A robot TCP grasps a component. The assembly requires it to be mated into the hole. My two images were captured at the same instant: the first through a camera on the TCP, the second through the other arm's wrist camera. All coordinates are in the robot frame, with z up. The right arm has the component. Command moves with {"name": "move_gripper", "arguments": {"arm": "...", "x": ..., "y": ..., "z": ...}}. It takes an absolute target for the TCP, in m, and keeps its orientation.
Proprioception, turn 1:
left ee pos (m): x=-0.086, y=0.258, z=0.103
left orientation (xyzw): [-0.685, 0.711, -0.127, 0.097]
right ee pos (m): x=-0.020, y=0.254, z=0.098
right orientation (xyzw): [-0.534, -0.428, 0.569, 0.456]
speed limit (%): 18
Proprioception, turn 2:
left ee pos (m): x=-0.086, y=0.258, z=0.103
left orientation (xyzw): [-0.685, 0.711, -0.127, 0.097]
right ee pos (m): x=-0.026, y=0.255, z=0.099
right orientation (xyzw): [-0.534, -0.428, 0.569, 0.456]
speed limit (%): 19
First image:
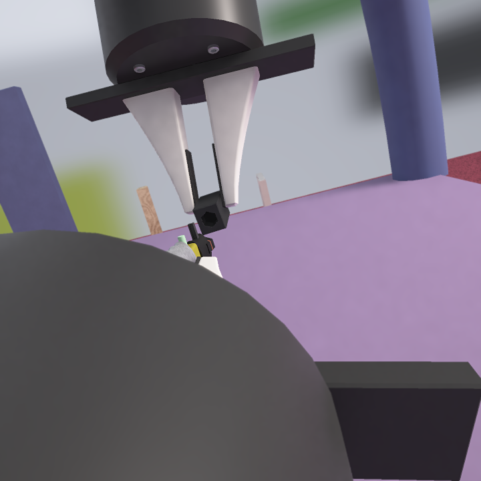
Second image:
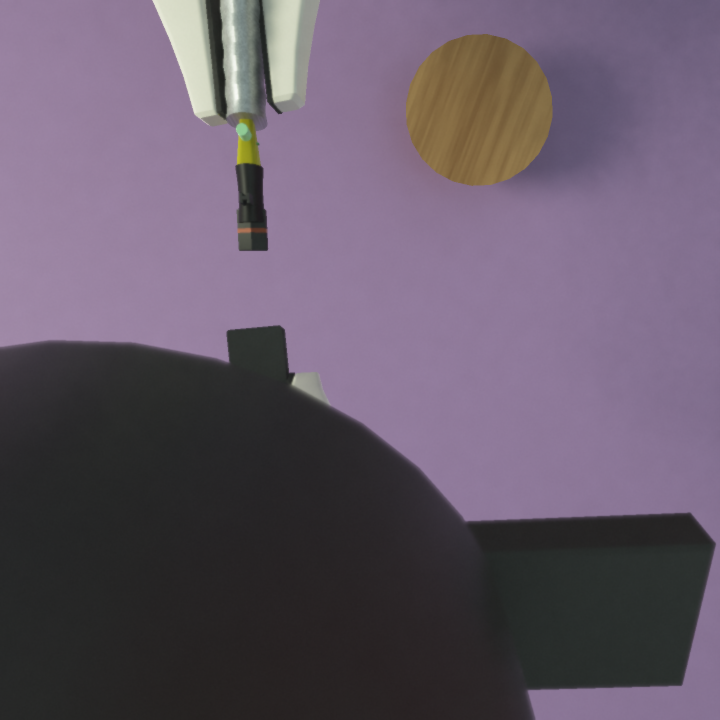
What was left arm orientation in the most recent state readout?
[-0.685, 0.711, -0.127, 0.097]
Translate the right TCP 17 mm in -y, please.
{"name": "move_gripper", "arguments": {"arm": "right", "x": -0.026, "y": 0.238, "z": 0.099}}
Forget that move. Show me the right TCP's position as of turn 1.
x=-0.020, y=0.254, z=0.098
